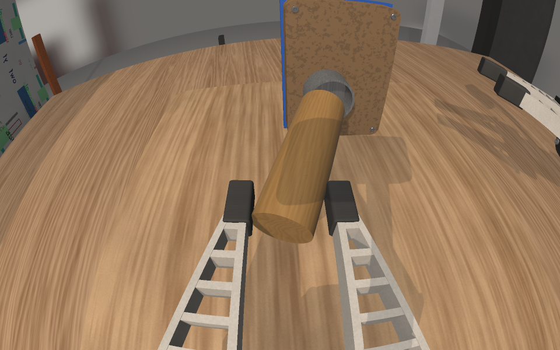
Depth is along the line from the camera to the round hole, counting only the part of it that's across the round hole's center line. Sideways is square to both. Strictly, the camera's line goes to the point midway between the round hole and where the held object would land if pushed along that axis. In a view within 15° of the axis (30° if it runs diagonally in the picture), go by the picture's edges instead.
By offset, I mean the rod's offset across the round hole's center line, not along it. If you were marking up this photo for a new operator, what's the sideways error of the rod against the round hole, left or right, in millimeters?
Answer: Left, 6.2 mm
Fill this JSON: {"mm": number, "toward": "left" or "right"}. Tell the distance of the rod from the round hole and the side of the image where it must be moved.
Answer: {"mm": 6.2, "toward": "right"}
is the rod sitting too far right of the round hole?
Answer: no
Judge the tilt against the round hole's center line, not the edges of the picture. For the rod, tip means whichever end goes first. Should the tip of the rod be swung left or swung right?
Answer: It should be swung left.
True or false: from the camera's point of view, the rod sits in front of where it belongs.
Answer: True
